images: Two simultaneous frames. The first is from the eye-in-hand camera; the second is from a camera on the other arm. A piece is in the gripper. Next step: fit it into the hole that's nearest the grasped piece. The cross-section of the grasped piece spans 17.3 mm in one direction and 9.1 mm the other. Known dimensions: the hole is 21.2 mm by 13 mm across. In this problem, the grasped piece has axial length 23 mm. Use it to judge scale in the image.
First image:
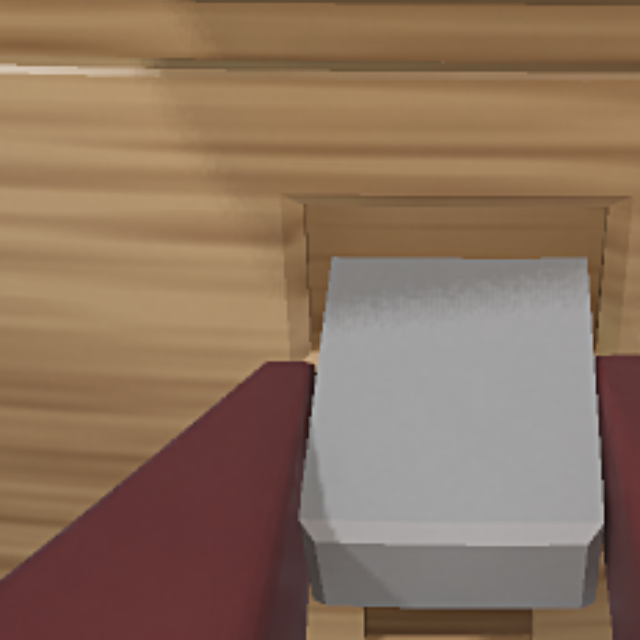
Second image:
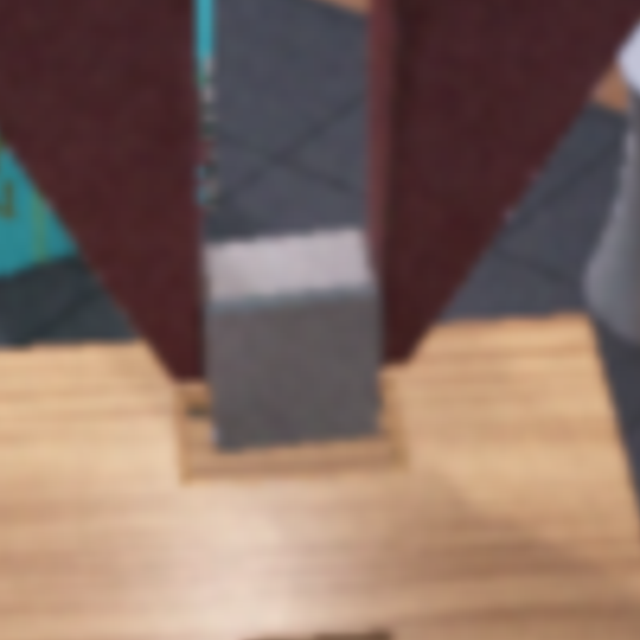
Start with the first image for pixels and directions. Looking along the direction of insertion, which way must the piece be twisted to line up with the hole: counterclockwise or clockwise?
clockwise
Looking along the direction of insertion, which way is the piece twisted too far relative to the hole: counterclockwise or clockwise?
counterclockwise
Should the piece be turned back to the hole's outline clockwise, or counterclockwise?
clockwise
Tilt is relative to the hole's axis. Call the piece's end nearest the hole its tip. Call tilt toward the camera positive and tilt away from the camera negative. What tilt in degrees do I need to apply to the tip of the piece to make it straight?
-10°
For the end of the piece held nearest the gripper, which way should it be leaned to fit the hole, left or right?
right
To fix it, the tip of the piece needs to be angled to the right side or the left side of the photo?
It needs to be angled to the left side.
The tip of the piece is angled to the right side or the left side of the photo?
It is angled to the right side.
